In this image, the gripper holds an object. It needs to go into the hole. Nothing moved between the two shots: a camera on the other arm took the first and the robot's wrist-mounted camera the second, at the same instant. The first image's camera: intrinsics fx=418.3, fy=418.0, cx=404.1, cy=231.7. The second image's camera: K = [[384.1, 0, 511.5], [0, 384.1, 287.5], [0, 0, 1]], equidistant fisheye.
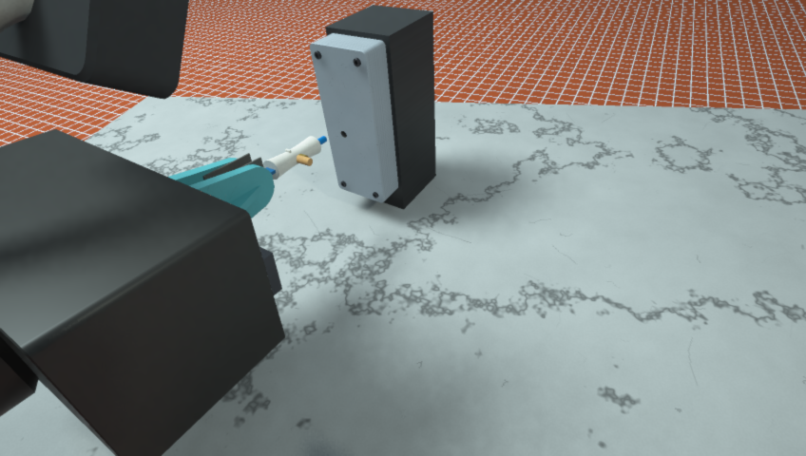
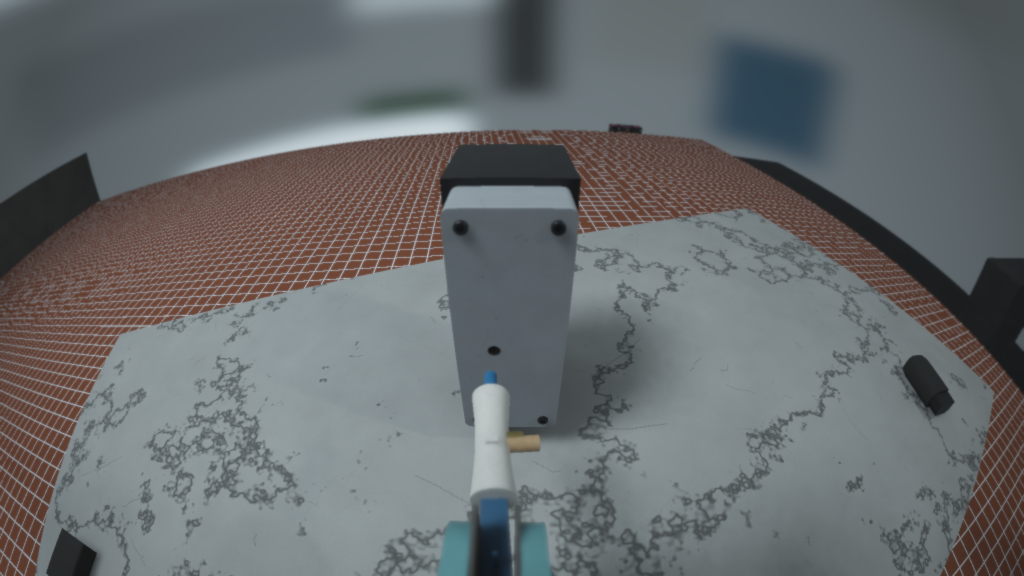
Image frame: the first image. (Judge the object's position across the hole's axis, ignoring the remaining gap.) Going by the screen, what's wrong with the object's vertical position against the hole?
It's high
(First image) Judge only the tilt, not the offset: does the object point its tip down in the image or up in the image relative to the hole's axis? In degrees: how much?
Down, 3 deg
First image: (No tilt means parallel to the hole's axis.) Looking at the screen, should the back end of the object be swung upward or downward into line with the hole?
downward
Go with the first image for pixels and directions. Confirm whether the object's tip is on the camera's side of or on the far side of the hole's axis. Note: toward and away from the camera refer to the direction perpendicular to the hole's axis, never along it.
Camera's side
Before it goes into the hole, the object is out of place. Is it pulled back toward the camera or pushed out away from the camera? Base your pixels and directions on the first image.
Pulled back
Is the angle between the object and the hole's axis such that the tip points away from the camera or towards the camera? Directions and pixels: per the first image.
Away
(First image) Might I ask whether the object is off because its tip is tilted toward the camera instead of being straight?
No
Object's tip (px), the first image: (324, 138)
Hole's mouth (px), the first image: (343, 134)
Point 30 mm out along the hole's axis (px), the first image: (310, 158)
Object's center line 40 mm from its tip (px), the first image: (275, 167)
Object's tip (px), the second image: (490, 375)
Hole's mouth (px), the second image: (494, 351)
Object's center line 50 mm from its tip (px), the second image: (495, 528)
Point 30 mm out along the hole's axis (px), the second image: (489, 423)
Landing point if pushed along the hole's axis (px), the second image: (492, 339)
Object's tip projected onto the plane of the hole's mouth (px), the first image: (342, 126)
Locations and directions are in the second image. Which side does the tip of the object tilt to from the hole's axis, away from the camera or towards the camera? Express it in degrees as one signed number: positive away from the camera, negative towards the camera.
+7
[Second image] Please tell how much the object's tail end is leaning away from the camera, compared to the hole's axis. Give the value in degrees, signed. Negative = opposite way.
-7
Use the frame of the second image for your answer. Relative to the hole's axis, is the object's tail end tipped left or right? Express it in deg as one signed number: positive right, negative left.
+3
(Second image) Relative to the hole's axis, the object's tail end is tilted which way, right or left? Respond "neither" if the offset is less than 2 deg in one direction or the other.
Right
